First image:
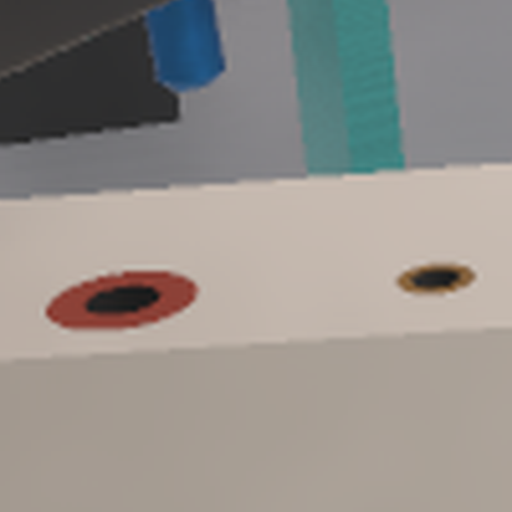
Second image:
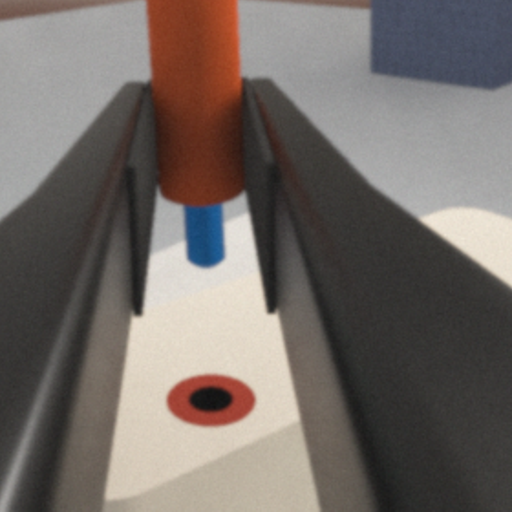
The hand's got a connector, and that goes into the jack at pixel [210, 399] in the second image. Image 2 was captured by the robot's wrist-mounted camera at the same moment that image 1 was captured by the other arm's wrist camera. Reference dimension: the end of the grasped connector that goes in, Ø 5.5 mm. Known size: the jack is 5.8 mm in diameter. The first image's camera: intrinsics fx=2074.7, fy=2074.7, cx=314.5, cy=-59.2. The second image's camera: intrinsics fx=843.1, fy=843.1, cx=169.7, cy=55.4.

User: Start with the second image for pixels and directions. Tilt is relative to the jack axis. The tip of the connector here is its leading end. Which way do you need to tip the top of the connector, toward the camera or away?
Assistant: away
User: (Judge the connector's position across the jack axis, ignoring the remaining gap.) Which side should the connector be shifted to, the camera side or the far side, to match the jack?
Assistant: The camera side, 10.6 mm.
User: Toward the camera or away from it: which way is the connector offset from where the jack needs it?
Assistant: Away
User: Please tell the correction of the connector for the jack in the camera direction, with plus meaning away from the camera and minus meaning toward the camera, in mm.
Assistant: -10.6 mm
